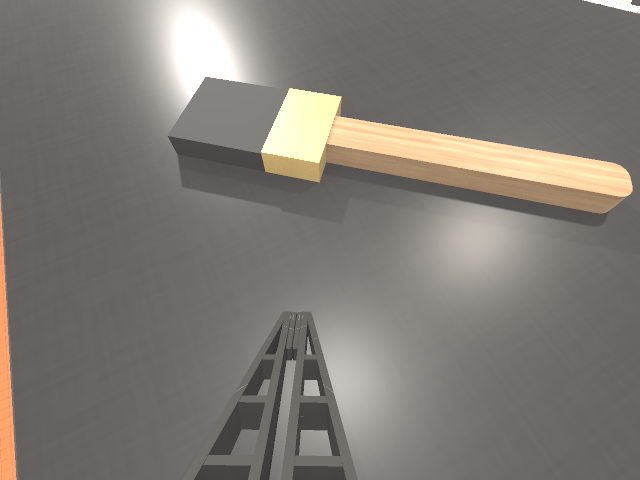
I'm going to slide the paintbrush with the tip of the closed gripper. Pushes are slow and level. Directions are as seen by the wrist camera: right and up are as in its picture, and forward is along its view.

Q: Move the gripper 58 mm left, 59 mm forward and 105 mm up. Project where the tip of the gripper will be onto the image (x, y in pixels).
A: [195, 93]

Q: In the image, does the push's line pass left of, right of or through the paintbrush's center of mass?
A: Left of it

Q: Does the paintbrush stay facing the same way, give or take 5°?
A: No.

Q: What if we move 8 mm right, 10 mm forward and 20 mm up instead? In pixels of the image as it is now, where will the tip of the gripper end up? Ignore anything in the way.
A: [319, 259]

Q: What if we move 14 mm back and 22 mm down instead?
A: [294, 397]
